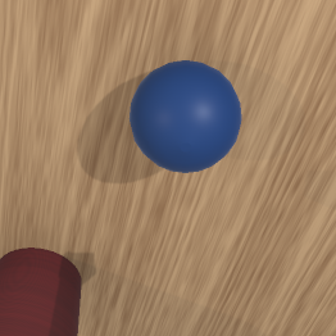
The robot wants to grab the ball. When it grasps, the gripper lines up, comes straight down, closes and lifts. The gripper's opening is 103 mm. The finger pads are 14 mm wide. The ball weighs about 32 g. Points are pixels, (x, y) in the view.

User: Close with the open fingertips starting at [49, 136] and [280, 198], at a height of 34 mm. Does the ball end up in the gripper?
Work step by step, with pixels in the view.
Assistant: Way in: clear.
The fingers overlap it by 8 mm from their tips.
They meet a corner or a slope.
That's too steep for friction to hold.
Answer: No.
